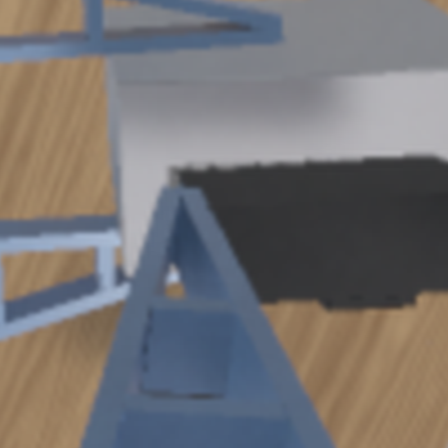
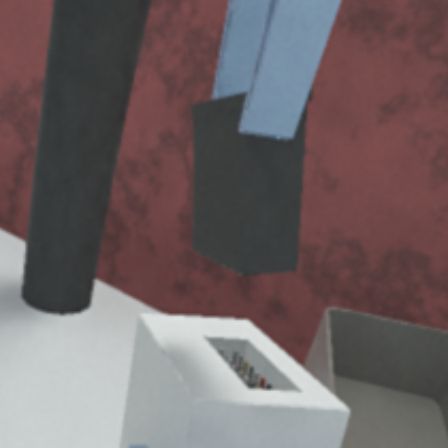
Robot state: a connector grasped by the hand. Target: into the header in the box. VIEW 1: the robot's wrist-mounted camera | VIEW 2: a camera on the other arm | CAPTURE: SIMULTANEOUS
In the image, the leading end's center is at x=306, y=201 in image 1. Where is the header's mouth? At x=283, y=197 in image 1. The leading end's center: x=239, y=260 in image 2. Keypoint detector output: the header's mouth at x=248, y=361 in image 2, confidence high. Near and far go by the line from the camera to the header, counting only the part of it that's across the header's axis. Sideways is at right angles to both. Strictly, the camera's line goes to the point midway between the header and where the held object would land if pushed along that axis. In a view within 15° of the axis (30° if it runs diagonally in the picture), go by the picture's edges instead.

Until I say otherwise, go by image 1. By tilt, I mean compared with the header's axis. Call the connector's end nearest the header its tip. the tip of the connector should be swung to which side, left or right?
right
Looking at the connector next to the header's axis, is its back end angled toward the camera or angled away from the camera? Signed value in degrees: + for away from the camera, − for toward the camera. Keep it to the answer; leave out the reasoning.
-6
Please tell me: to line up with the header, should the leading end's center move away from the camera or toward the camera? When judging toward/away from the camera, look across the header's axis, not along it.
away
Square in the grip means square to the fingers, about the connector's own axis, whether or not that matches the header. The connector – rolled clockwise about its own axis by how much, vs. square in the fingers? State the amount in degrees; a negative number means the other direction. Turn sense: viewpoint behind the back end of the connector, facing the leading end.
-8
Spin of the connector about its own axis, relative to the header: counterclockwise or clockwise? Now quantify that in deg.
counterclockwise, 1°
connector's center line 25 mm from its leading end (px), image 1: x=365, y=245
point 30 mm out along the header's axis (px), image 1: x=330, y=287
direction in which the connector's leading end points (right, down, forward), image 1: [0.06, -0.04, 1.00]
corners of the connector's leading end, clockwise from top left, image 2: x=192, y=251, x=237, y=247, x=297, y=271, x=241, y=276
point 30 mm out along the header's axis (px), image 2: x=283, y=191
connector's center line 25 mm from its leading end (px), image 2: x=244, y=103
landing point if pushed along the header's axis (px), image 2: x=219, y=360
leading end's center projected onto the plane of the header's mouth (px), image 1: x=280, y=155
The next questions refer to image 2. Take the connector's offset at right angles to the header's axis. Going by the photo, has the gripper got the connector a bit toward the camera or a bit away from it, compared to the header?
A bit toward the camera, 2 mm.
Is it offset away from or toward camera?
Toward
